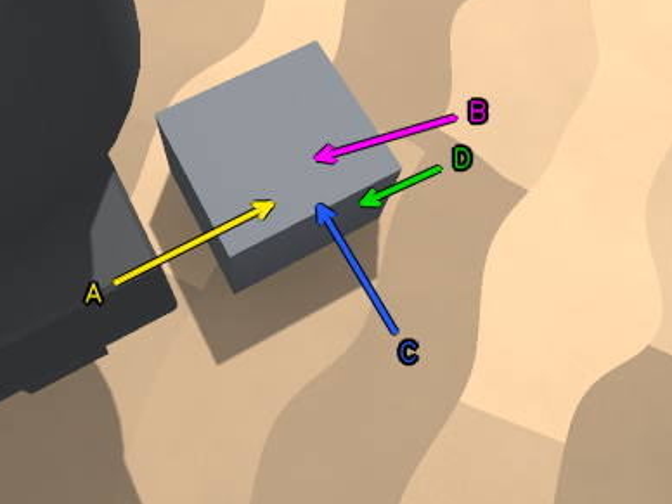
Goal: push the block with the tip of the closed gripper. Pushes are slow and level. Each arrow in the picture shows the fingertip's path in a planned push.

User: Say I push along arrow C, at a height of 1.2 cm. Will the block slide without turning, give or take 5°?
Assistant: No
